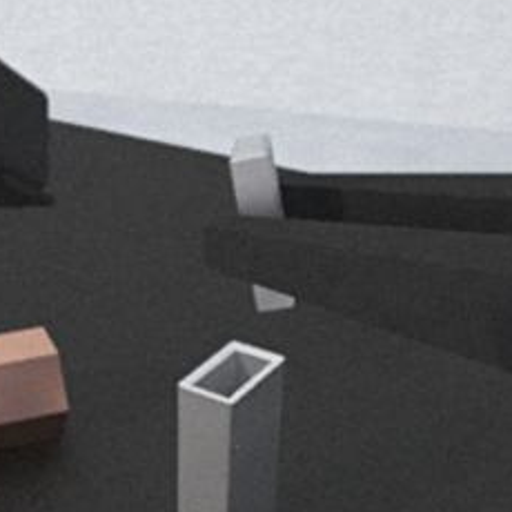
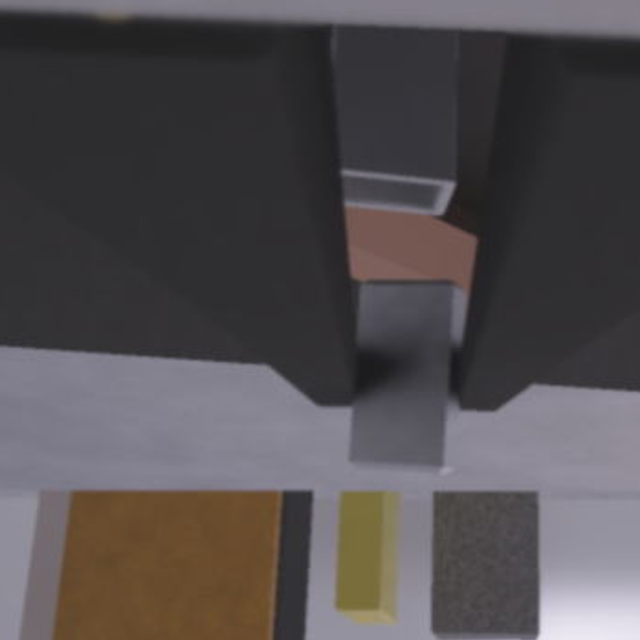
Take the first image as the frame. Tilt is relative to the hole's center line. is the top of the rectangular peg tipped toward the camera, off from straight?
no
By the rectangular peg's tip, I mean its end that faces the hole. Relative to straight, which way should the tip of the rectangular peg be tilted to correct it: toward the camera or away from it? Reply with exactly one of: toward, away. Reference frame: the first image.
away
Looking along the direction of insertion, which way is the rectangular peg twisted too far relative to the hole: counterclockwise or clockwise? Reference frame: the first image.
counterclockwise
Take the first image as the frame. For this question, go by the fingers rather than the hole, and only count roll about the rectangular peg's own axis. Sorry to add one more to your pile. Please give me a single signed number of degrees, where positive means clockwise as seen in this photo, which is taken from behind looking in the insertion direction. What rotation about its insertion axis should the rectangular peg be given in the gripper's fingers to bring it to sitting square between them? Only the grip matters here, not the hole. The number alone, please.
20
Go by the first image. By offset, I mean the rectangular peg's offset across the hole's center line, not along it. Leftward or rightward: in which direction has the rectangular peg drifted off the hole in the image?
Rightward
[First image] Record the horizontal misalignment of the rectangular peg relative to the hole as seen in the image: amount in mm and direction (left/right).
8.8 mm right
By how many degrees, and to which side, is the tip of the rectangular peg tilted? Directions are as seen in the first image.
12° to the right
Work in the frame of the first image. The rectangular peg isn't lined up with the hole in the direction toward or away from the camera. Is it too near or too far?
Too near
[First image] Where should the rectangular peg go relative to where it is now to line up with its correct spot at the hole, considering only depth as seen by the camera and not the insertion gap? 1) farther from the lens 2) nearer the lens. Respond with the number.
1
